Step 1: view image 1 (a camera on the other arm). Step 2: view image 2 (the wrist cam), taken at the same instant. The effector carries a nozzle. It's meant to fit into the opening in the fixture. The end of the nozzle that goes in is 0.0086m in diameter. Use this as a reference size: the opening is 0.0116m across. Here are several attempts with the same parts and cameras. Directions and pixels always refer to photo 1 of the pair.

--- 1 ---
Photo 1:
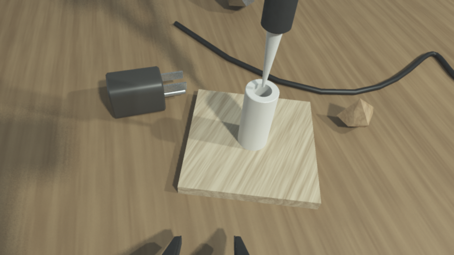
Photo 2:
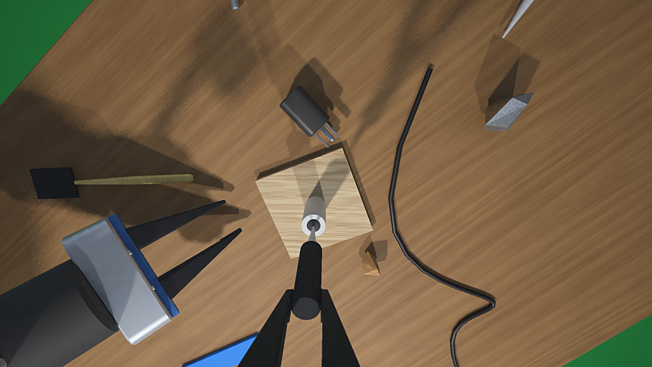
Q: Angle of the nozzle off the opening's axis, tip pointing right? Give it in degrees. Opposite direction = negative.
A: 0.0
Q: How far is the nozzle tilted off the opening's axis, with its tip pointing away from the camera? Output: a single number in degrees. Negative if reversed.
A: 0.0
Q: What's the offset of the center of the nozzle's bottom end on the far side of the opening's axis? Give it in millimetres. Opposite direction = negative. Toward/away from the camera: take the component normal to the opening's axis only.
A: 0.0

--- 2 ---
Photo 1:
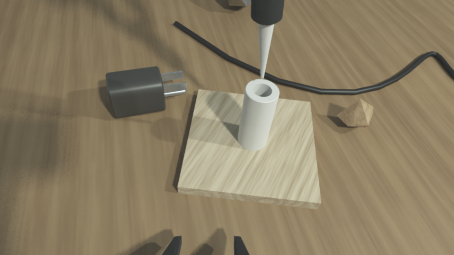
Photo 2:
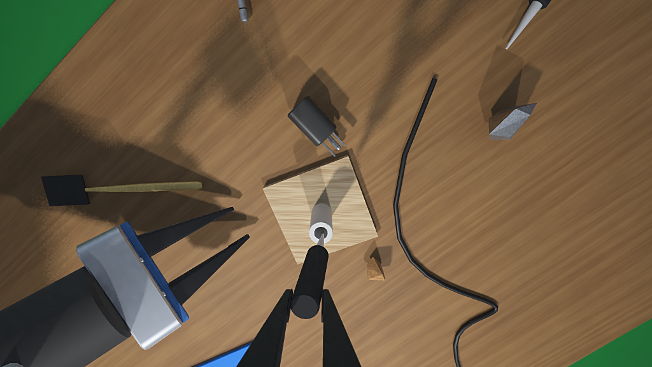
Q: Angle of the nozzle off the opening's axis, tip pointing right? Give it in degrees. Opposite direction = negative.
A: 5.3
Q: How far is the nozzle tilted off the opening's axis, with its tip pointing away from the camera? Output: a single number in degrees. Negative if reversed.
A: 3.6
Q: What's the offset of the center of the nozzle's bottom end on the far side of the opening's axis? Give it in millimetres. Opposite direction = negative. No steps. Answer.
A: 2.4

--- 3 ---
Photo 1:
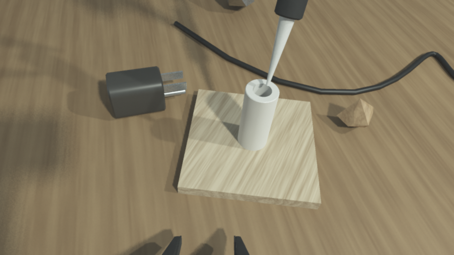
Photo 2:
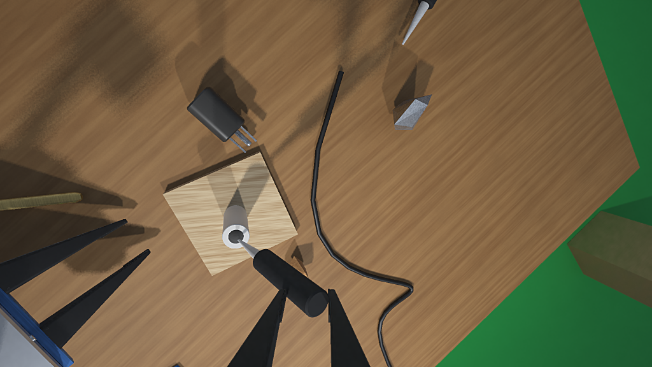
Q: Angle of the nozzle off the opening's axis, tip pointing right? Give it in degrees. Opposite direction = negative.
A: -4.0
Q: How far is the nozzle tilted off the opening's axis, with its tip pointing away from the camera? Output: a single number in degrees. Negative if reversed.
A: -21.4
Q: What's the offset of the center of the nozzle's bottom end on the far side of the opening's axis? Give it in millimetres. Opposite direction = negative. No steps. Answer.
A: 1.5

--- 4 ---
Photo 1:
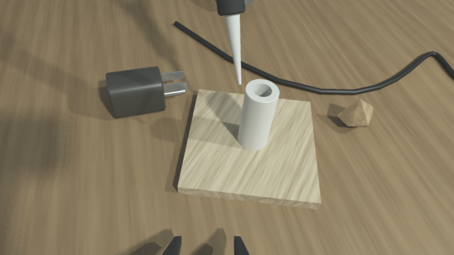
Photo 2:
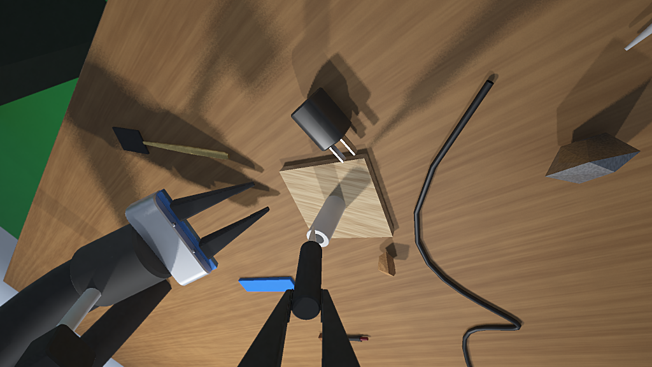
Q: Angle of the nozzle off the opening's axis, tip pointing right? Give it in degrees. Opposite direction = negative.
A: 15.0
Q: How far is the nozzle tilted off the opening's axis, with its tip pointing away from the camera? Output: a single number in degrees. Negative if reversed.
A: -26.4
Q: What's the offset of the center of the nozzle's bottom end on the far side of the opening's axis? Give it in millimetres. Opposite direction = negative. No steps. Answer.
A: 1.3

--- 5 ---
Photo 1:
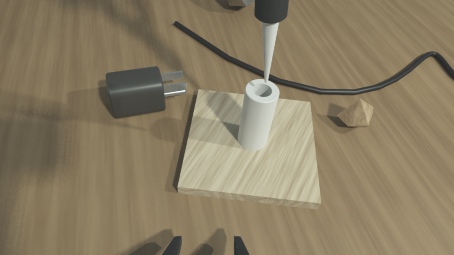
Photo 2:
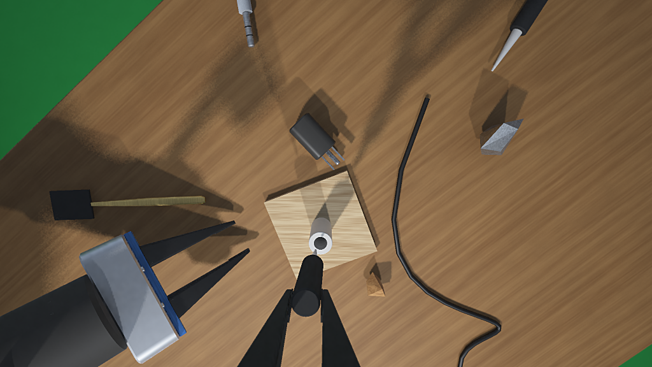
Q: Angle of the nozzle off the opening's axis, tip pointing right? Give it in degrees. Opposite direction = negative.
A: 6.3
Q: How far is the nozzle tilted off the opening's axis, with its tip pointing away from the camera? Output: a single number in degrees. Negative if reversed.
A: -0.6
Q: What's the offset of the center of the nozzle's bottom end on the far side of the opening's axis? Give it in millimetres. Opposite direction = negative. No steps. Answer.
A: -4.3

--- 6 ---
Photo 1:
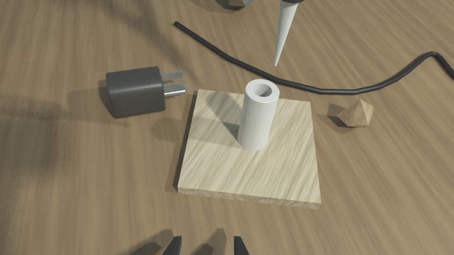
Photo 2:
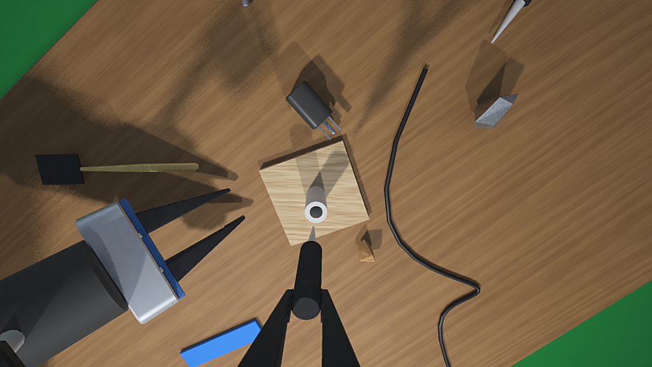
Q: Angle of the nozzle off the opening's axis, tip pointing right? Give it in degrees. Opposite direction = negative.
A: 0.4
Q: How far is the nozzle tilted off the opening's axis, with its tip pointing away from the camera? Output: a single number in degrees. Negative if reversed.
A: 2.2
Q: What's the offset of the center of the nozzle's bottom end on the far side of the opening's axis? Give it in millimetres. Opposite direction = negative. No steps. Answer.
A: -3.3
